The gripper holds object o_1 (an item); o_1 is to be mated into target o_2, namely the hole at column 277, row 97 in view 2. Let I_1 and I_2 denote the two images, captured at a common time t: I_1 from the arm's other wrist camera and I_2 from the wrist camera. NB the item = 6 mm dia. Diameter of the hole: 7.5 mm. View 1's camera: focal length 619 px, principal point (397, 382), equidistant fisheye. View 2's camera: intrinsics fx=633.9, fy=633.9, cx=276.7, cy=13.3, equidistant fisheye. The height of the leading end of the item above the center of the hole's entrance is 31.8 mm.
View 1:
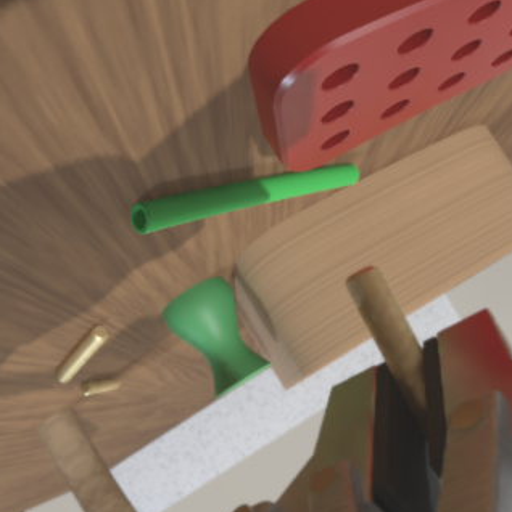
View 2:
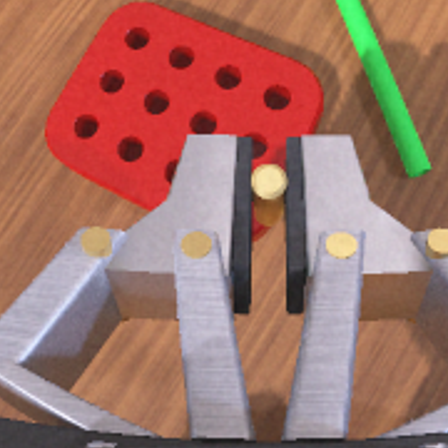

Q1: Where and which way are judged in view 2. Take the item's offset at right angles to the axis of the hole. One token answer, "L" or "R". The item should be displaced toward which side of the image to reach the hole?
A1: R
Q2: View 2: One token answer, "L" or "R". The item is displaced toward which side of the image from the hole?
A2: L
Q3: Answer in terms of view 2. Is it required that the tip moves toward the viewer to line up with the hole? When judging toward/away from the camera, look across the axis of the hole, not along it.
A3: No
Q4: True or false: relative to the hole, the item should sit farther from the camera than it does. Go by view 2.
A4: True
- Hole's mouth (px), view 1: (335, 140)
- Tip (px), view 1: (359, 272)
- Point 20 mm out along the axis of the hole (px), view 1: (383, 214)
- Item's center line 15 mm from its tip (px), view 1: (405, 357)
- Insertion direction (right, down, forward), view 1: [-0.53, -0.85, -0.08]
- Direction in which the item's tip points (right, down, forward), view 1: [-0.47, -0.88, -0.08]
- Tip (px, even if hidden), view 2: (268, 213)
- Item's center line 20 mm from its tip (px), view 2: (269, 195)
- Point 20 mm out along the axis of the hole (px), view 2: (273, 68)
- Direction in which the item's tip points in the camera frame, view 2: [-0.01, 0.46, 0.89]
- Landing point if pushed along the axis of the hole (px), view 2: (276, 234)
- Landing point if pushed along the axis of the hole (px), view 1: (257, 110)
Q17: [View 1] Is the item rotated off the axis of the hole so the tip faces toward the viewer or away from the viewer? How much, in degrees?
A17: 0°
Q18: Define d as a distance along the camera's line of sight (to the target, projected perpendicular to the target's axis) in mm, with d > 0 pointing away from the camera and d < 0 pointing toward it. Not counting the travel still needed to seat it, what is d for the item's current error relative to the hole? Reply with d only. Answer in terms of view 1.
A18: -38
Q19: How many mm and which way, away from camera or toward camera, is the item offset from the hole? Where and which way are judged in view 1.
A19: 38 mm toward the camera.
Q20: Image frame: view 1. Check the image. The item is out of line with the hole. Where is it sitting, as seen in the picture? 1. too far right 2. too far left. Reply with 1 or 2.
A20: 2
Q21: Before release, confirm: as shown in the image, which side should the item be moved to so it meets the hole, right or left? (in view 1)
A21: Right
